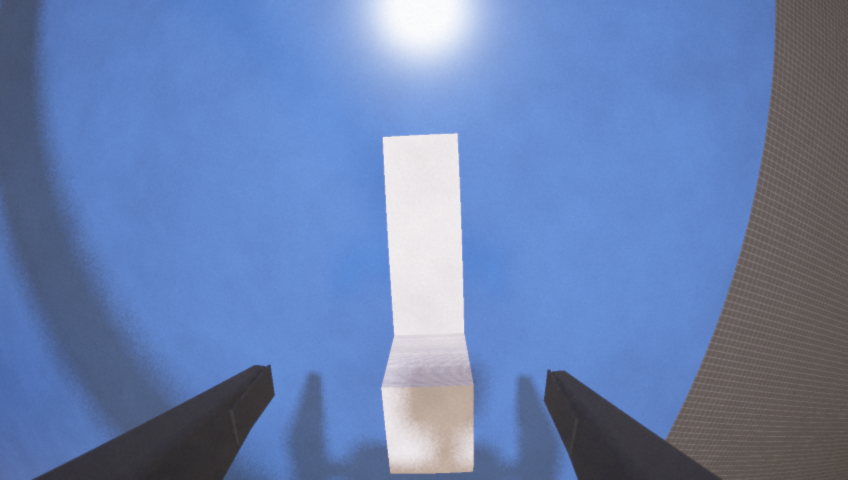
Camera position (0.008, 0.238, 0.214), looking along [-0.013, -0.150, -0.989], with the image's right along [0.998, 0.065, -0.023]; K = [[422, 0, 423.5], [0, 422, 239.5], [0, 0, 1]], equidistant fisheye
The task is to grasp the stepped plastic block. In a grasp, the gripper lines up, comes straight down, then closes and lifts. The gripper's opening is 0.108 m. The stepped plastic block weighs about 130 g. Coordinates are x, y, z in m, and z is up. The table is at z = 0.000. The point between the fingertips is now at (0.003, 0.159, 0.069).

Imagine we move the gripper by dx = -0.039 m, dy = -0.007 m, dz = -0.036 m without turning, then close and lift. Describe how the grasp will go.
A finger hits the stepped plastic block on the way in.

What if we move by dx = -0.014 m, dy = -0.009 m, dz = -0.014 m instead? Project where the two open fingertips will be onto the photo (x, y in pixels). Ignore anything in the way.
(256, 379) and (501, 388)

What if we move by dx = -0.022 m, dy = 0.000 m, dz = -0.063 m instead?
(275, 323) and (475, 327)

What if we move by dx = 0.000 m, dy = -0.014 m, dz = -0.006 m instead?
(280, 402) and (536, 408)

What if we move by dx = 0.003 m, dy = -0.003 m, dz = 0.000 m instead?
(279, 386) and (550, 391)
